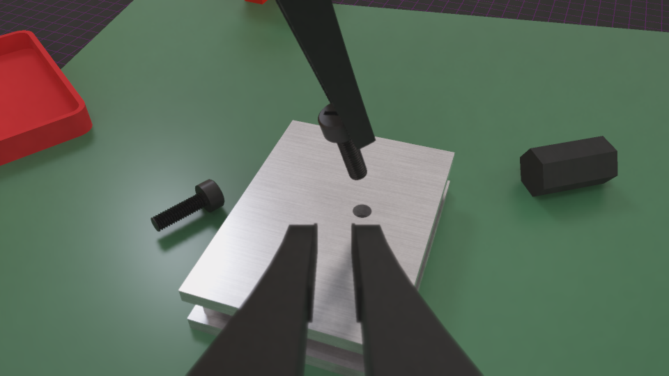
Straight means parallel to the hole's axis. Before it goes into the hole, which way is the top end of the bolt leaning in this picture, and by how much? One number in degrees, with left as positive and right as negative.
14°
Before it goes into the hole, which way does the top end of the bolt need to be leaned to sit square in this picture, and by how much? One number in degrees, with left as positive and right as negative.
-14°
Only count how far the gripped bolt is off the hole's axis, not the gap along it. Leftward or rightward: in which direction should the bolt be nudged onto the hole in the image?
Rightward
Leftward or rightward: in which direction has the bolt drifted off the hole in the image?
Leftward
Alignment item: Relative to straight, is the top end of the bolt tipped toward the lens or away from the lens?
The top end is tipped 8° toward the lens.
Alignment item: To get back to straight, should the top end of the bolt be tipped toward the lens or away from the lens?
The top end should be tipped 8° away from the lens.
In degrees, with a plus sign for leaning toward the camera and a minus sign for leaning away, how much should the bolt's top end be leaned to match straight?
-8°
